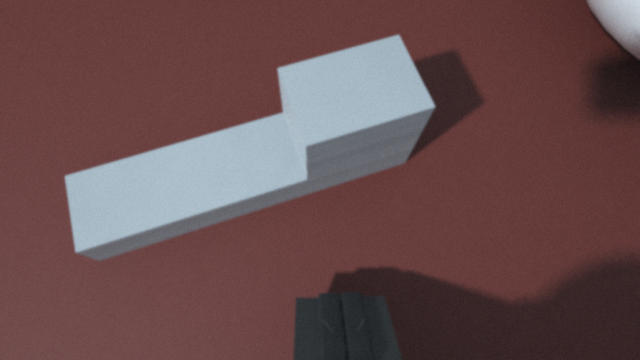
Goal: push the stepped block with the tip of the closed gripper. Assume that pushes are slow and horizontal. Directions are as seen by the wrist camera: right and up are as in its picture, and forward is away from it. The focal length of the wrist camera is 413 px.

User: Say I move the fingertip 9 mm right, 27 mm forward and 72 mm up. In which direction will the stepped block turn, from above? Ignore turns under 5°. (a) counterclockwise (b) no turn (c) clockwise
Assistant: a
